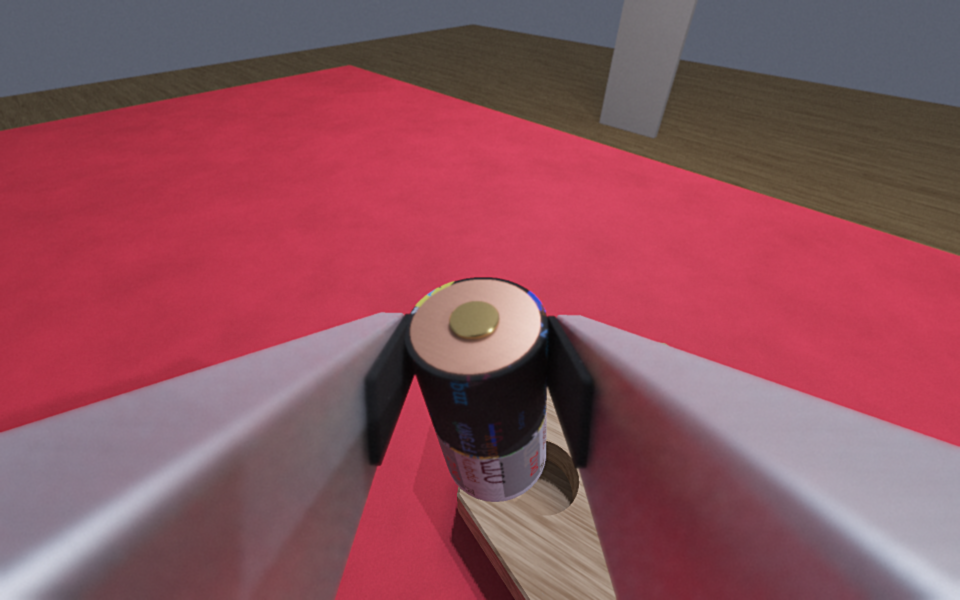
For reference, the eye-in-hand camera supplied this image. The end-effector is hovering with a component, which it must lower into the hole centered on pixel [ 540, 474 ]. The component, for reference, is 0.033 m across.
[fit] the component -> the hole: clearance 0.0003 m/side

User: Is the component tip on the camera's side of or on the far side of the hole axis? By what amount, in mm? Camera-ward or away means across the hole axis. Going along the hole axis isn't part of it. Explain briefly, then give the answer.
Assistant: Tip at [495, 450], hole at [540, 474]
Gap along the axis ≈ 50.1 mm
Pushed straight in, it lands at [491, 508]
Its miss has a component of 45.0 px towards the camera
Scale that way ≈ 2.36 px/mm
Offset = 45.0 / 2.36 = 19.1 mm
=> Camera's side, 19.1 mm
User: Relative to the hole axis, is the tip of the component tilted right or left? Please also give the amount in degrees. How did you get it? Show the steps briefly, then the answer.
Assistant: Tip at [495, 450]
50 mm back along its center line: [479, 352]
If it were straight, that would be at [502, 352]
The difference has a component of 22.5 px left
At about 4.03 px/mm, that's 22.5 / 4.03 = 5.6 mm
Its back end leans asin(5.6 / 50) = 6° that way, so its tip points right
=> Right, 6 degrees
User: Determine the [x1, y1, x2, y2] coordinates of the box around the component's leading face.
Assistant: [446, 407, 545, 502]
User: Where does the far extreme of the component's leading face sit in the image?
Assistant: [505, 407]
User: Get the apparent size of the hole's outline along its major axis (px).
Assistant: 80 px
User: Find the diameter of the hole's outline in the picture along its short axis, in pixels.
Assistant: 71 px
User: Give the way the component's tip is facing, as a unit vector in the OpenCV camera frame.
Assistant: [0.10, 0.74, 0.67]
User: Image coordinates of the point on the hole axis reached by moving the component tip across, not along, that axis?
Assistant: [556, 412]
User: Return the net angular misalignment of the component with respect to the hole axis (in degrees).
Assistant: 7 degrees
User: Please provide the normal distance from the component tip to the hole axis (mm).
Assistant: 26.3 mm
